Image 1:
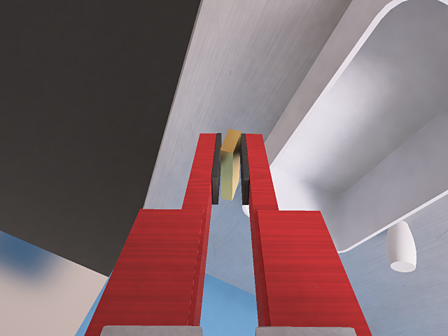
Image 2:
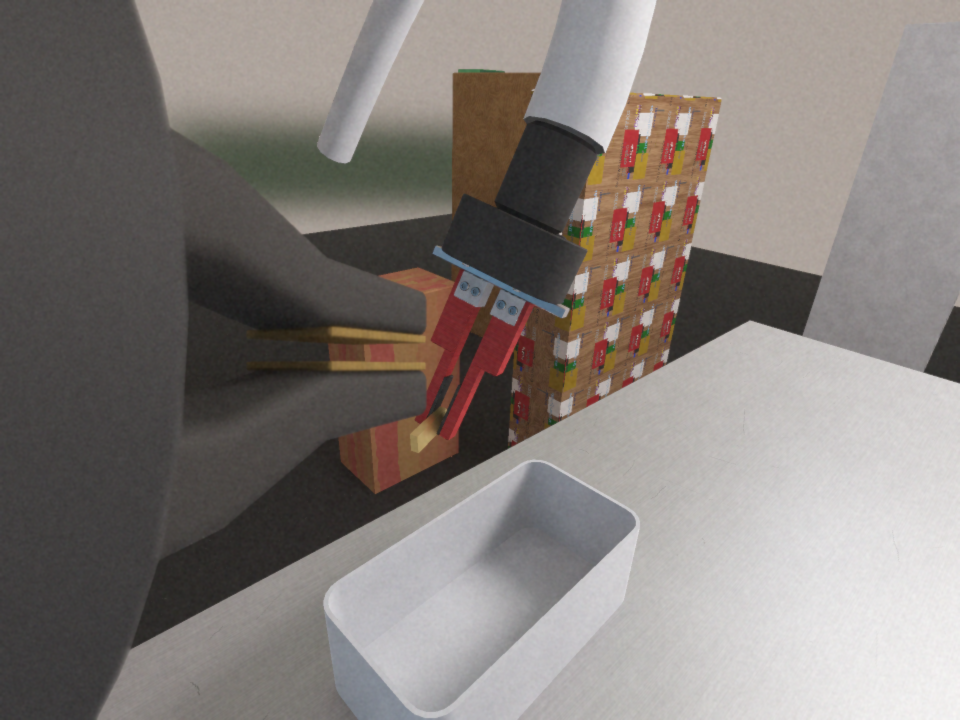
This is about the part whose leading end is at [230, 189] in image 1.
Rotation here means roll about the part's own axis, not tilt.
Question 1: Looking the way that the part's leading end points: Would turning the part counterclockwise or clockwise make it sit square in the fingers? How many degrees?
counterclockwise, 16°

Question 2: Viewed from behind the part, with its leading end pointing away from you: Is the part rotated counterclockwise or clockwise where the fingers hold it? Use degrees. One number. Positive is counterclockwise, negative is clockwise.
-16
